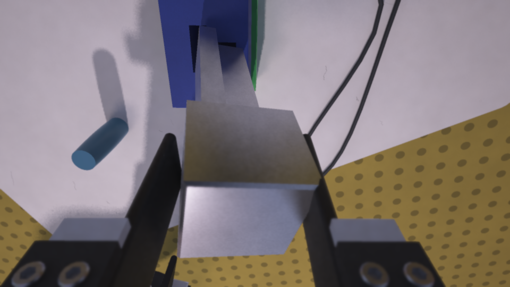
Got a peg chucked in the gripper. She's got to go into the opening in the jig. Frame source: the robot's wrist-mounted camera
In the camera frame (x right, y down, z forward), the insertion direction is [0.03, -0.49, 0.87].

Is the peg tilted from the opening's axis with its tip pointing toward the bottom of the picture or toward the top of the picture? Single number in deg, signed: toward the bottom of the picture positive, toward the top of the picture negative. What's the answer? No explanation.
-13.5
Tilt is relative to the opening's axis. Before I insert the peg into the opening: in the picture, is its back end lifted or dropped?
Dropped
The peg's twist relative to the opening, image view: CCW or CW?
CW
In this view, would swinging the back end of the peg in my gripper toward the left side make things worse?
No
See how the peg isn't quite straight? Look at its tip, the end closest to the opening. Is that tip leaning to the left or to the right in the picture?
Left
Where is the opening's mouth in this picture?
(213, 50)
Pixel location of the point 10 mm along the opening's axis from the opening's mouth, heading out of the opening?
(211, 53)
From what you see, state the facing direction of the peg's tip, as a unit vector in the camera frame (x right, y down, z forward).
[-0.15, -0.68, 0.72]
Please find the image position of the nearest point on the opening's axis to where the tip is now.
(212, 51)
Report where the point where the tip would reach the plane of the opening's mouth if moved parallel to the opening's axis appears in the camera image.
(220, 50)
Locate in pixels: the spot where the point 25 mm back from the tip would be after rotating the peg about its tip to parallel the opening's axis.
(213, 60)
